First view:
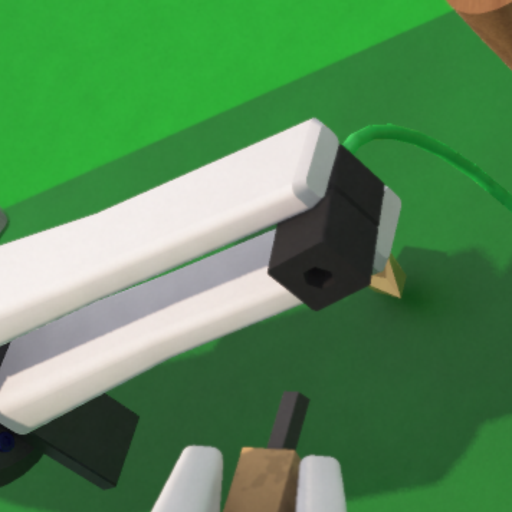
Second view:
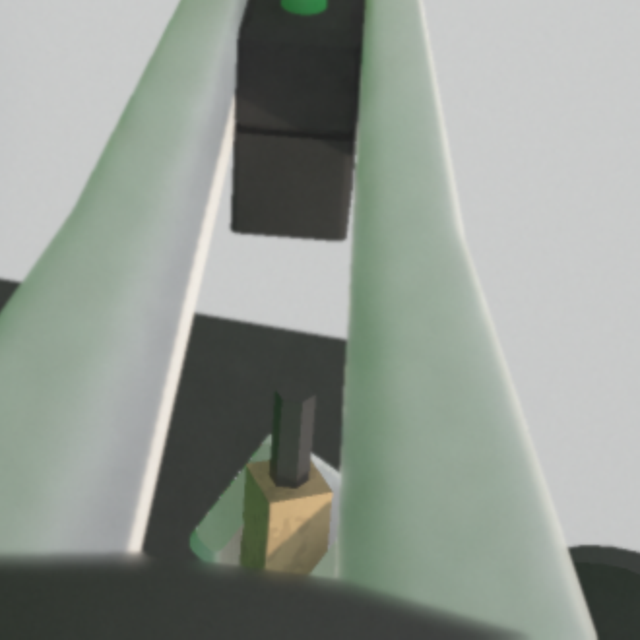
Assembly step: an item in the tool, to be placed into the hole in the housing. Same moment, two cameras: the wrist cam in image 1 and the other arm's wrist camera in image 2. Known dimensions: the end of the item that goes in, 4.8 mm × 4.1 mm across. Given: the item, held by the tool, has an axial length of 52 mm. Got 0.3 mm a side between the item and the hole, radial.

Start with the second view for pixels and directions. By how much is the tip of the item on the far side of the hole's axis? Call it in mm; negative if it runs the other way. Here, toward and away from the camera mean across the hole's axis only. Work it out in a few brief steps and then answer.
The second view: tip at (295, 392), hole at (293, 204)
The first view: tip at (295, 398), hole at (318, 278)
Let g be the gap along the axis, d the offset away from the second view's camera, and s the offset to the right in the second view
s ≈ 1.3 mm
In the second view it looks 21.3 mm out along the axis: 0.85 g - 0.53 d = 21.3
In the first view it looks -0.2 mm across the axis (right is positive): 0.69 d - 0.72 s = -0.2
Solving: g = 25.7 mm, d = 1.1 mm
Final answer: +1.1
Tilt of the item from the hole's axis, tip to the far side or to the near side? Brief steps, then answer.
Tip at (295, 392)
20 mm back along its center line: (283, 545)
If it were straight, that would be at (287, 528)
The difference has a component of 18.5 px to the near side
At about 6.1 px/mm, that's 18.5 / 6.1 = 3.0 mm
Its back end leans asin(3.0 / 20) = 9° that way, so its tip points to the far side
Final answer: far side
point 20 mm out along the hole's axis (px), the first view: (301, 374)
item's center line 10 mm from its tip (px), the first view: (279, 455)
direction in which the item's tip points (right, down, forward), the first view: [0.23, -0.86, 0.46]
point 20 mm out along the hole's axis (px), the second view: (285, 356)
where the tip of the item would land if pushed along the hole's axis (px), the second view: (306, 199)
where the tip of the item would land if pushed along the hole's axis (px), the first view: (318, 271)
